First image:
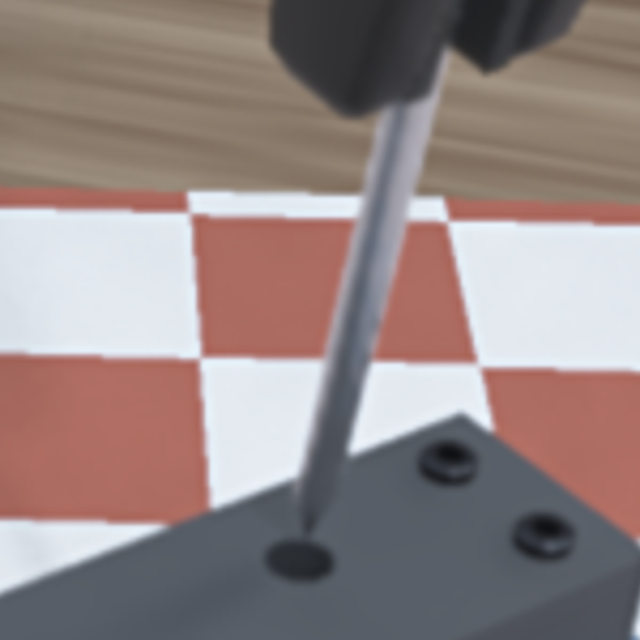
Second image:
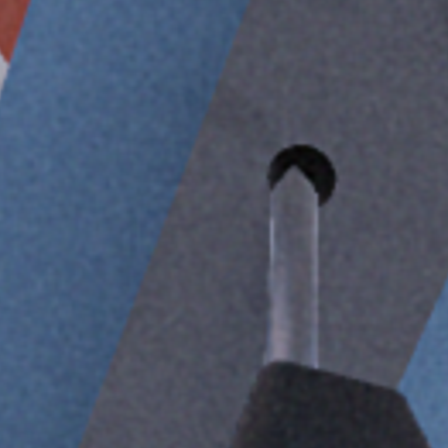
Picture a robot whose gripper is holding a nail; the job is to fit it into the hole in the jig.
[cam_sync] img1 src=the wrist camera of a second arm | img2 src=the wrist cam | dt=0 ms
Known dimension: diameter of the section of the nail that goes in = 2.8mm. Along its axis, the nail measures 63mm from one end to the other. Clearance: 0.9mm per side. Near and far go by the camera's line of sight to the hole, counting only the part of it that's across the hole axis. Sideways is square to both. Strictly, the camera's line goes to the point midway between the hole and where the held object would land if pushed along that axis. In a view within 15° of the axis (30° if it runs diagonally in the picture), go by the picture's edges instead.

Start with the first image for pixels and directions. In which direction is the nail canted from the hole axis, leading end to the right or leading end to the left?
Left
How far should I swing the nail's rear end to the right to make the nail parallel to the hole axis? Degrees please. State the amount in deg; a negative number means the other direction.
-4
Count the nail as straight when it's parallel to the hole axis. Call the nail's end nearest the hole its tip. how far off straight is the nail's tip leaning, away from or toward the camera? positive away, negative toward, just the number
+9°
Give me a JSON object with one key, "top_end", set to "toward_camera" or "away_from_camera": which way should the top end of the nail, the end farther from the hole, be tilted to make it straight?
{"top_end": "away_from_camera"}
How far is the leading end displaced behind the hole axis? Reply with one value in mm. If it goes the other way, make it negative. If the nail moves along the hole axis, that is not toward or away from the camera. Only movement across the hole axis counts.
1.1
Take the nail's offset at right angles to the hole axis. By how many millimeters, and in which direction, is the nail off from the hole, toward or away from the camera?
1.1 mm away from the camera
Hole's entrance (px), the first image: (299, 560)
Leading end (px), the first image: (306, 534)
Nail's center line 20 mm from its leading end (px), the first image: (362, 297)
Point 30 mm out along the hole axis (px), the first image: (359, 134)
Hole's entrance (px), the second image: (301, 178)
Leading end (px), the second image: (294, 168)
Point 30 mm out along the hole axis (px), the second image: (225, 362)
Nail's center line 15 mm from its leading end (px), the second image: (292, 276)
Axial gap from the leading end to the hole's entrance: 1.3 mm
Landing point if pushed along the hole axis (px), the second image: (296, 162)
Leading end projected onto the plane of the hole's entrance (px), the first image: (303, 550)
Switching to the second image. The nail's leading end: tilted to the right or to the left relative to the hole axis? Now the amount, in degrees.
9 deg left
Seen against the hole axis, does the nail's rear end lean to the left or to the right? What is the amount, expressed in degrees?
9 deg right
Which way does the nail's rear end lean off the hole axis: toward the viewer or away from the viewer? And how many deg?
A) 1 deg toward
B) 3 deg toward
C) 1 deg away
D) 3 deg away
D
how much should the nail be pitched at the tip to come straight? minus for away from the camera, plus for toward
-3°
